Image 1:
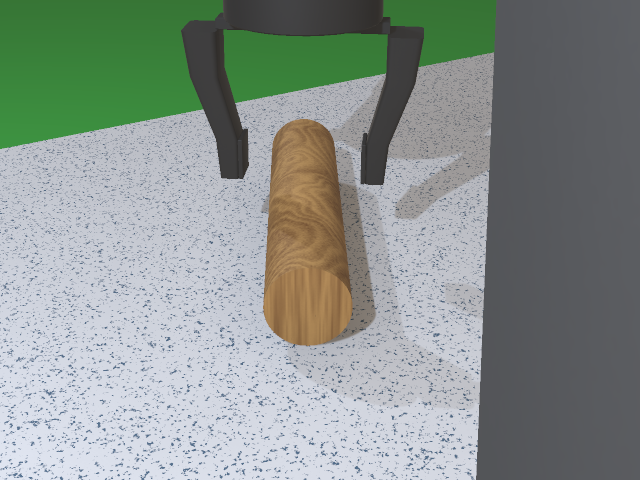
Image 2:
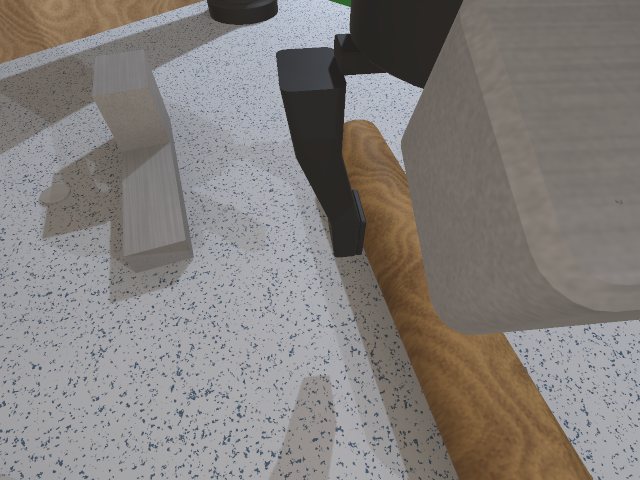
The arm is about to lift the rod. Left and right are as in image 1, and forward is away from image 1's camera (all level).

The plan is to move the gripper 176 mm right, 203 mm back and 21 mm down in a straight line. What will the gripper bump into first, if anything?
The rod
